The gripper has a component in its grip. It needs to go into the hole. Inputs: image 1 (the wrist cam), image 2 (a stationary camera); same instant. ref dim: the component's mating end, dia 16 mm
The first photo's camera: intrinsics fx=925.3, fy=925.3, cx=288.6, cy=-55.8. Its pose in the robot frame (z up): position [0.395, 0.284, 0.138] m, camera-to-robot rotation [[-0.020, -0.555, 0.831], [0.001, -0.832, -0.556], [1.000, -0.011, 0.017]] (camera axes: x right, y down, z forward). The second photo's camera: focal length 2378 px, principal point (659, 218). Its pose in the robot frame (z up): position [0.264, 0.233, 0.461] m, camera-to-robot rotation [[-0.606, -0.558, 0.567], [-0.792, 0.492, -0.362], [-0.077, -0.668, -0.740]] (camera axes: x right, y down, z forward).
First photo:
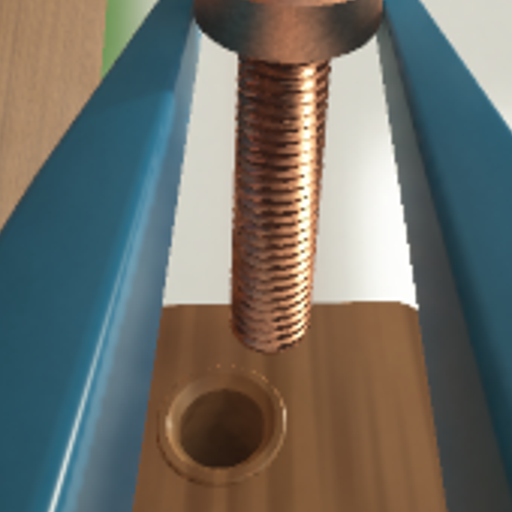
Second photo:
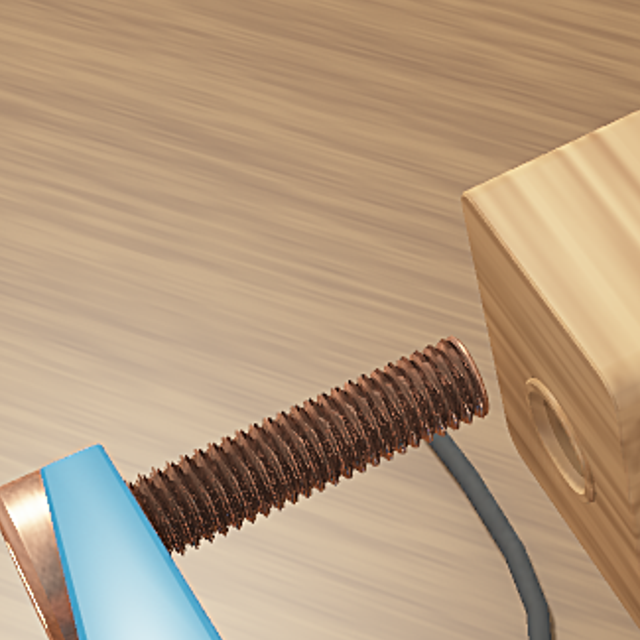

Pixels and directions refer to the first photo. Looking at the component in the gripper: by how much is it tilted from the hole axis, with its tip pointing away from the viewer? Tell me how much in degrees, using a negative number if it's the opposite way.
0.0
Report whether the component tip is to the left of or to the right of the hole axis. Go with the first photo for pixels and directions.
right
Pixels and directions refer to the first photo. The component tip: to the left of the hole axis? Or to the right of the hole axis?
right
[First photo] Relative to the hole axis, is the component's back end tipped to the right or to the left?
right
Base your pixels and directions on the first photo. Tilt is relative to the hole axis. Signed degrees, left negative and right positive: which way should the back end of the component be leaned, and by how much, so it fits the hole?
-3.0°
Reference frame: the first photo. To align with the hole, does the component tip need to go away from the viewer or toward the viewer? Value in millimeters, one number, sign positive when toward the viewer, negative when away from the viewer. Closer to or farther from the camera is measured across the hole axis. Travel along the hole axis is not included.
14.4
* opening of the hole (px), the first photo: (221, 420)
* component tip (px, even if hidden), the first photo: (269, 322)
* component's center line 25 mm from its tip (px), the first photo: (275, 225)
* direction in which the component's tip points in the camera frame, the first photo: [-0.05, 0.89, 0.44]
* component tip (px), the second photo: (470, 375)
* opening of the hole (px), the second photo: (556, 442)
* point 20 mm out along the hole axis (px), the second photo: (455, 493)
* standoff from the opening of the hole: 8.2 mm
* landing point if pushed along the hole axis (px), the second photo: (511, 354)
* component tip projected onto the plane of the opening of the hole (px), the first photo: (269, 351)
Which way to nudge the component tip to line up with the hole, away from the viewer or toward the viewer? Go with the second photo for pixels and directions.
toward
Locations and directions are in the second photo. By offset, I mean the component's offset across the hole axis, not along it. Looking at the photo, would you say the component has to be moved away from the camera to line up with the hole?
No
